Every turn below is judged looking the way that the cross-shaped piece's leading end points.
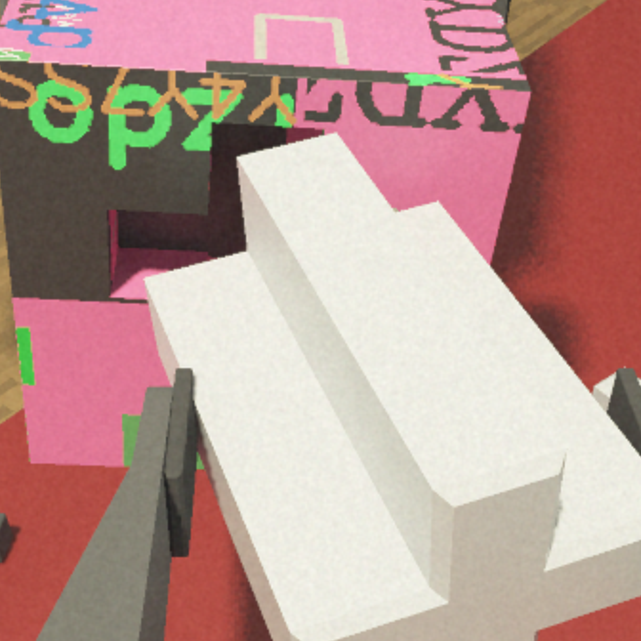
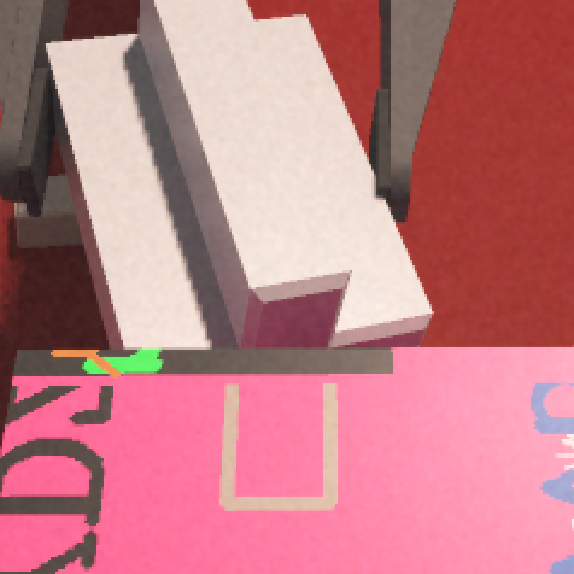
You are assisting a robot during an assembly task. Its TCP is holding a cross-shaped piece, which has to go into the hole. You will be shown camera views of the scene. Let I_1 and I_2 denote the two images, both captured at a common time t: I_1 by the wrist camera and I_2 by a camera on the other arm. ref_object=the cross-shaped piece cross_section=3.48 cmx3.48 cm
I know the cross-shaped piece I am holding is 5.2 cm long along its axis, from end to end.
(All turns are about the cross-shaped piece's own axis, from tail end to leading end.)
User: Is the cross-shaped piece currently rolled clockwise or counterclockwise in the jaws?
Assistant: Counterclockwise
